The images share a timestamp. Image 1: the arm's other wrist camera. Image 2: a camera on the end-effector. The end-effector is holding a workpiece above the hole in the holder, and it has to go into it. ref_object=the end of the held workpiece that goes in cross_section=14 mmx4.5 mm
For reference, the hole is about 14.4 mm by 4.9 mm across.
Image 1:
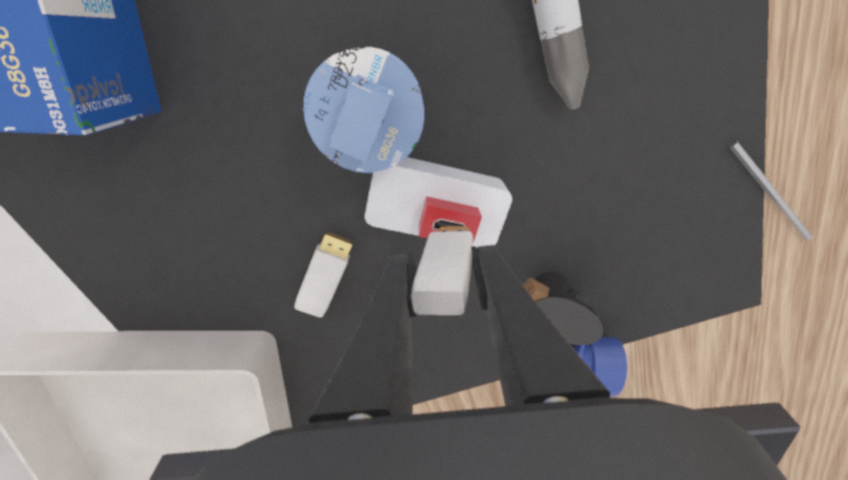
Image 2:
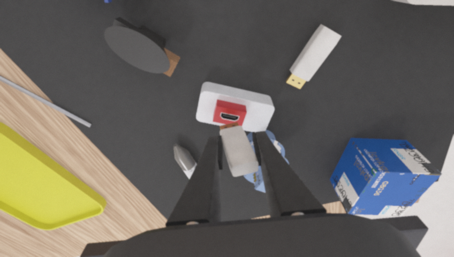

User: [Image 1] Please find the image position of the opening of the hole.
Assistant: (450, 226)
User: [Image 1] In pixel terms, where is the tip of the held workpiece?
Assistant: (453, 231)
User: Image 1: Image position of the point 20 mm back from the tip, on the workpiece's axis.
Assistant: (448, 256)
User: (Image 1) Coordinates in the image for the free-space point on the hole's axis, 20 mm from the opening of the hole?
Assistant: (454, 248)
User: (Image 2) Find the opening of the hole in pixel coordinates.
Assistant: (229, 117)
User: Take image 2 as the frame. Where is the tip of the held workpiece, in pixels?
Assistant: (228, 126)
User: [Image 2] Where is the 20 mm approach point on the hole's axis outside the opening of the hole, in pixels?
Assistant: (229, 132)
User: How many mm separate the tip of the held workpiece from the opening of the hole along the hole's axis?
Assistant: 9.0 mm
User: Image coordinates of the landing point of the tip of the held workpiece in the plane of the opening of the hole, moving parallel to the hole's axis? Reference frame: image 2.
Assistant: (228, 119)
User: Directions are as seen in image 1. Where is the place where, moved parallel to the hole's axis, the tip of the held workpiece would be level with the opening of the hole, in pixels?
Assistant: (451, 222)
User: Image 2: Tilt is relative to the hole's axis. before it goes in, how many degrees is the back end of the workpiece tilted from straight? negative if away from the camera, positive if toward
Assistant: +2°
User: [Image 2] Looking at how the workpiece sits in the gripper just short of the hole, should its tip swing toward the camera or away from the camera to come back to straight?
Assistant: Its tip should swing 2° toward the camera.
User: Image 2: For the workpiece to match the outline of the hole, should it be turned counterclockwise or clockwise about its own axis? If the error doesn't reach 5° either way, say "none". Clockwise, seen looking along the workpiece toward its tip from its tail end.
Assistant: clockwise
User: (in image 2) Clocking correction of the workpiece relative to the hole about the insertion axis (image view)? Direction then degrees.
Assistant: CW 20 deg
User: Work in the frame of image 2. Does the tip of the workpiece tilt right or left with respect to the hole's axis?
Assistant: left
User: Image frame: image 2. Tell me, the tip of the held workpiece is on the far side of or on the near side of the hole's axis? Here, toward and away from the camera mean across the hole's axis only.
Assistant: far side
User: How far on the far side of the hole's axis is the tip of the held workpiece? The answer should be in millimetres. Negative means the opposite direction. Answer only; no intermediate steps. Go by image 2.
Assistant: 2.3
